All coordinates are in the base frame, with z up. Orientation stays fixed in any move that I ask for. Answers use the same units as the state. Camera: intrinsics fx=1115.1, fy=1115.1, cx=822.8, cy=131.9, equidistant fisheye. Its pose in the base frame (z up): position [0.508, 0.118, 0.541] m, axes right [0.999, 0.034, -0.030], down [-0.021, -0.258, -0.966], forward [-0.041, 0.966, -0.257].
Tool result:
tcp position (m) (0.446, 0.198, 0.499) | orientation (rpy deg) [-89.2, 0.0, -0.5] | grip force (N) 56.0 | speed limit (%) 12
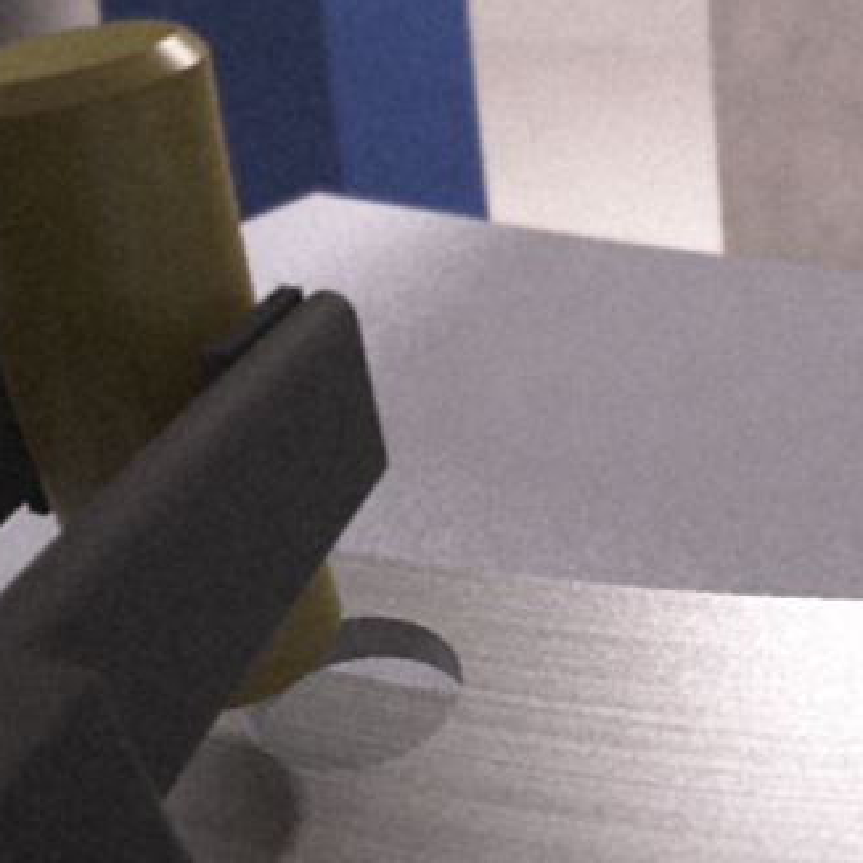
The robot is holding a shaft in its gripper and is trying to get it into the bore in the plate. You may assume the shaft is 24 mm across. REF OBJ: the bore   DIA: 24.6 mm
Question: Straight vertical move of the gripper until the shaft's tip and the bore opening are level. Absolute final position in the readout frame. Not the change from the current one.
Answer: (0.446, 0.198, 0.490)

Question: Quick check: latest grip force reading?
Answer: 56.0 N
